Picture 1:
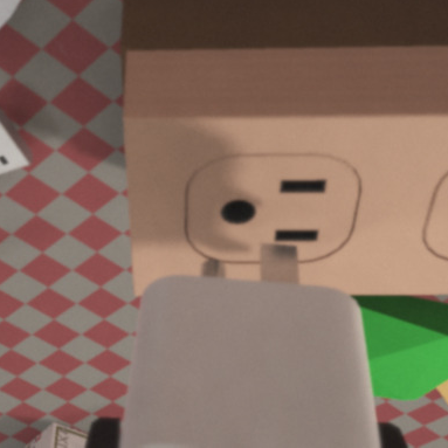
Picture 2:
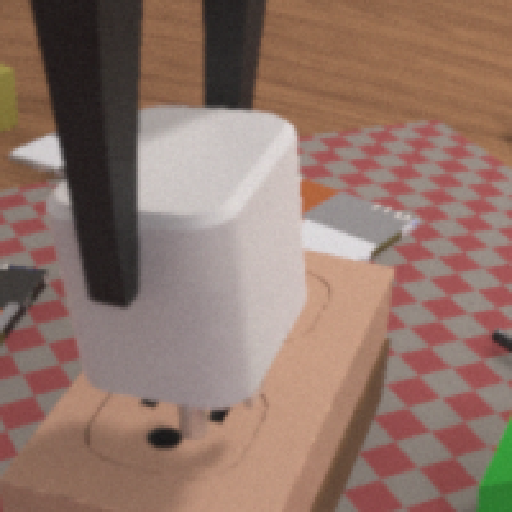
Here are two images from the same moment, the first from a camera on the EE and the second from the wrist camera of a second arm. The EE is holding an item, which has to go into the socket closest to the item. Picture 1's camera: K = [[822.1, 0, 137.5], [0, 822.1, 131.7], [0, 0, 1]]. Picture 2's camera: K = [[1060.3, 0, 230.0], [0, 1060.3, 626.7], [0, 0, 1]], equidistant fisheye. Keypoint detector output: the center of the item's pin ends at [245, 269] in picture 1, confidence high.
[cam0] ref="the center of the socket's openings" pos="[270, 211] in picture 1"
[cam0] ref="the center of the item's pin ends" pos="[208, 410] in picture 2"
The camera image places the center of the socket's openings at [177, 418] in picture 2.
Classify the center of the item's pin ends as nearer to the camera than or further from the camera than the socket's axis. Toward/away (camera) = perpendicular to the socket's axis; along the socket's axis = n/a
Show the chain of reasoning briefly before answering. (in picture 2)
Picture 2: tip at [208, 410], socket at [177, 418]
Picture 1: tip at [245, 269], socket at [270, 211]
Let g be the gap along the axis, d the offset away from picture 2's camera, and s the offset to the right in picture 2
s ≈ 5.4 mm
In picture 2 it looks 1.2 mm out along the axis: 0.79 g + 0.62 d - 0.01 s = 1.2
In picture 1 it looks -5.8 mm across the axis (right is positive): 0.98 d + 0.19 s = -5.8
Solving: g = 7.1 mm, d = -7.0 mm
=> nearer
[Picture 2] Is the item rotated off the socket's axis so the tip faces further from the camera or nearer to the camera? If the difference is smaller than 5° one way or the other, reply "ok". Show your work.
If it were straight, the item would be seen about 52° from end-on
It's seen about 50° from end-on
Its back end leans 52 - 50 = 2° nearer to the camera, so its tip points further from the camera
=> ok
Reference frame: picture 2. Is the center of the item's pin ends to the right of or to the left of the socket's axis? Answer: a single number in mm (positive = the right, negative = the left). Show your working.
Tip at [208, 410], socket at [177, 418]
Gap along the axis ≈ 7.1 mm
Pushed straight in, it lands at [208, 443]
Its miss has a component of 30.8 px to the right
Scale that way ≈ 5.76 px/mm
Offset = 30.8 / 5.76 = 5.3 mm
=> 5.3
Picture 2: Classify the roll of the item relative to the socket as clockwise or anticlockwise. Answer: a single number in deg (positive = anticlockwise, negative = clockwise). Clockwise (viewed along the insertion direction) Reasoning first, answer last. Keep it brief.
Across its tip, its midline runs from [170, 403] to [248, 417]
Matched to the socket, that would run from [169, 404] to [249, 416]
So it's rolled about 2° clockwise
=> -2
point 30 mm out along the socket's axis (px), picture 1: [290, 354]
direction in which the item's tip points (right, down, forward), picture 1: [0.11, -0.57, 0.81]
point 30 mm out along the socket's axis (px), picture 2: [177, 271]
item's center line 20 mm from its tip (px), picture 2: [195, 313]
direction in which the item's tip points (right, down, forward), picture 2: [0.09, 0.61, 0.79]
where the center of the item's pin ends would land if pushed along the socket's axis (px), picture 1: [243, 240]
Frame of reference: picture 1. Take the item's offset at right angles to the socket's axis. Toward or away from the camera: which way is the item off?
Away from the camera
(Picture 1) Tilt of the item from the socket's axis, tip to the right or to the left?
right
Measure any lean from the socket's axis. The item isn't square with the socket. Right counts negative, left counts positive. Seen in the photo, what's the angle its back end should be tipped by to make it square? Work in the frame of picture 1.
-4°
